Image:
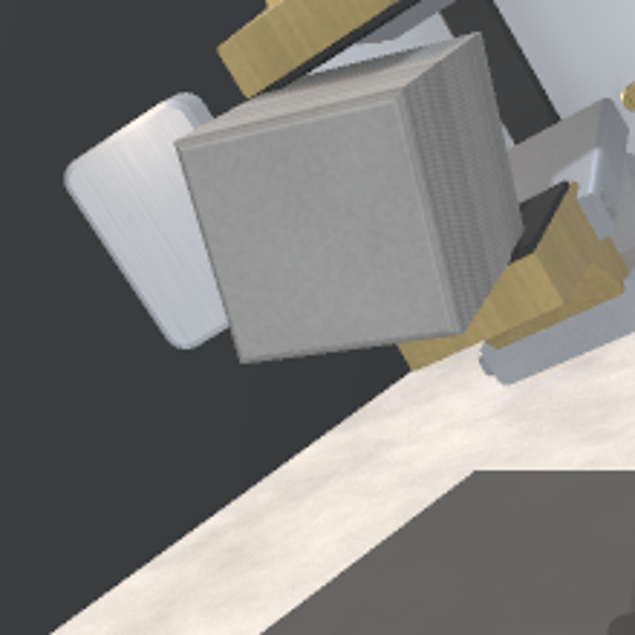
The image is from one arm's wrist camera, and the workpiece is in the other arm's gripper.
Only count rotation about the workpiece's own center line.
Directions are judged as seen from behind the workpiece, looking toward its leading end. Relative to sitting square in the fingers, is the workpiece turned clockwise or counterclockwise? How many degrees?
counterclockwise, 17.3°
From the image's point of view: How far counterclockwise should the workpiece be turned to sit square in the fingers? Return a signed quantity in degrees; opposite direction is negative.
17.3
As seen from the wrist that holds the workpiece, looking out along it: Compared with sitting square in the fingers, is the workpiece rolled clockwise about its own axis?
no
